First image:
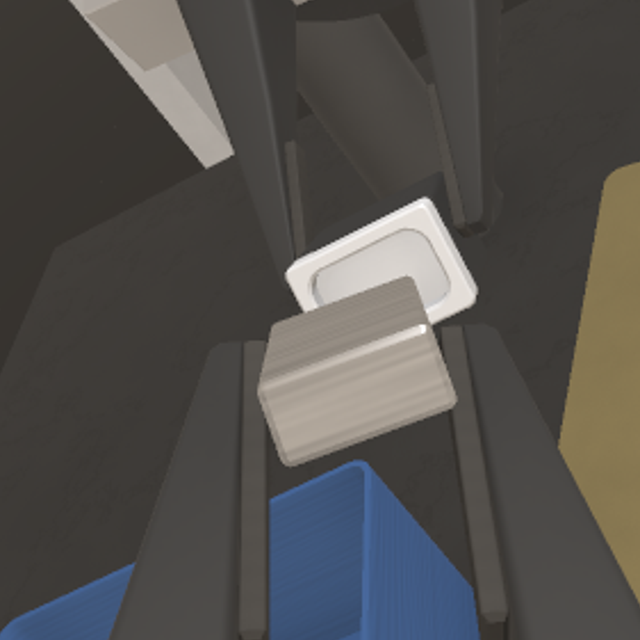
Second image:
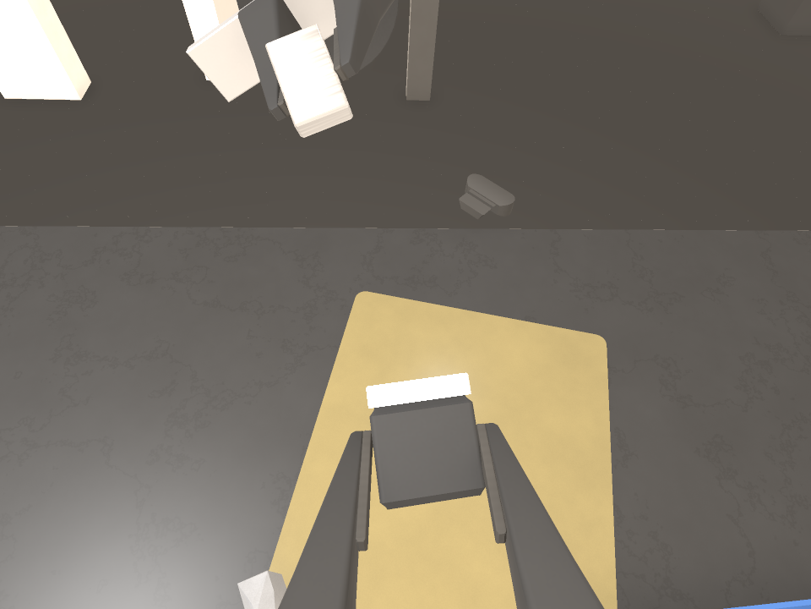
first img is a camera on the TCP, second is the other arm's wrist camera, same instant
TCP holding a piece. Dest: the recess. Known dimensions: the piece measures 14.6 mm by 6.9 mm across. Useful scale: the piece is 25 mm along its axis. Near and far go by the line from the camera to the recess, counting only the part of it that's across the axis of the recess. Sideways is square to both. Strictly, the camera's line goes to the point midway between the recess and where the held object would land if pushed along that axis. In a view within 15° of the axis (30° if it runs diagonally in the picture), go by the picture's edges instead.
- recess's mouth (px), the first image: (378, 288)
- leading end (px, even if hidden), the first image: (352, 332)
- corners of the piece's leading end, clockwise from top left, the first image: (277, 328), (407, 280), (428, 337), (297, 384)
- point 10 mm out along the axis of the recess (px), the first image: (367, 307)
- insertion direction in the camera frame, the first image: [0.19, -0.07, 0.98]
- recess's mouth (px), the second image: (415, 380)
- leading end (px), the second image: (325, 122)
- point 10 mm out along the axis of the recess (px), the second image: (409, 341)
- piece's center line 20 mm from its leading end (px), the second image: (299, 56)
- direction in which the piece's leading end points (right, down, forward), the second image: [0.35, 0.92, -0.16]
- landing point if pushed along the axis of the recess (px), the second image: (356, 387)
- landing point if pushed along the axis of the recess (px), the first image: (434, 190)
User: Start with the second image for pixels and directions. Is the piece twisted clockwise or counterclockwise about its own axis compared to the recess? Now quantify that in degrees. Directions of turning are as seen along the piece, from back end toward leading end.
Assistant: clockwise, 8°
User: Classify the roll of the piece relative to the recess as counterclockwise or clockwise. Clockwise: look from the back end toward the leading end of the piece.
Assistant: clockwise
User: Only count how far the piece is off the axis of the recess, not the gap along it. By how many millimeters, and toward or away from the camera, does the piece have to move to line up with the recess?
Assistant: 9 mm away from the camera.
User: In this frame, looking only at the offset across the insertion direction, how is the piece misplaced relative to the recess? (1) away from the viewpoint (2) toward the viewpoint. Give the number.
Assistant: 2
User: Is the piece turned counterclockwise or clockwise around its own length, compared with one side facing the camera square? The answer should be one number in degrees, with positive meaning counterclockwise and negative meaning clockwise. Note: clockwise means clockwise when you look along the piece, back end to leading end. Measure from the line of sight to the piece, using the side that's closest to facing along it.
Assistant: -3
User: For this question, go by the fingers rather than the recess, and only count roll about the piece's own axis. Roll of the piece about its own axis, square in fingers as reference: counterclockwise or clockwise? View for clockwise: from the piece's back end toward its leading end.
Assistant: counterclockwise
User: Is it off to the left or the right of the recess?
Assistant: left
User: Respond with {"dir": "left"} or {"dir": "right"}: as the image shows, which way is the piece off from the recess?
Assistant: {"dir": "left"}
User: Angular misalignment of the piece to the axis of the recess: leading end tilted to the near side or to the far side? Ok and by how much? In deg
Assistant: far side, 1°
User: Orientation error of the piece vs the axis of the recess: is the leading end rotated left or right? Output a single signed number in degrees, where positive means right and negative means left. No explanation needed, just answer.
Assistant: 13
